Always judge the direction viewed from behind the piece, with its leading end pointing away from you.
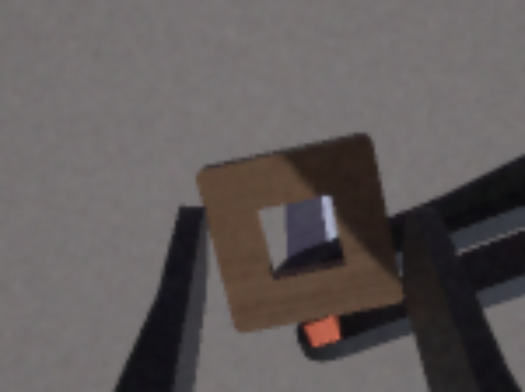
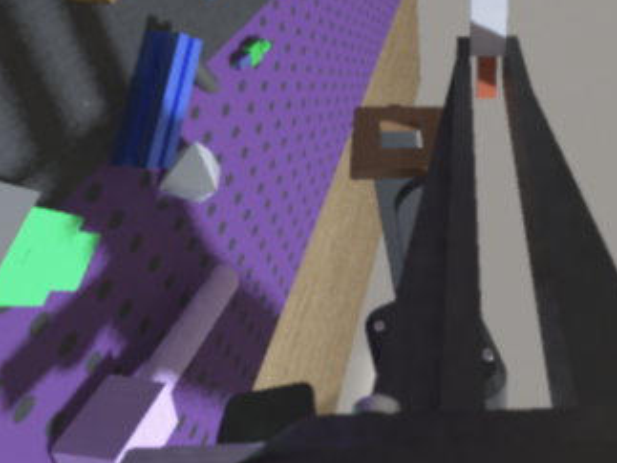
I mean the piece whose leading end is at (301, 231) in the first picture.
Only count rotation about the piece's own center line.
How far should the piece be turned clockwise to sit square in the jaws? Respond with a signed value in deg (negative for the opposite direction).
+14

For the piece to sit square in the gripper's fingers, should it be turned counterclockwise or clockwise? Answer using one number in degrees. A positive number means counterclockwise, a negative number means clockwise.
-14
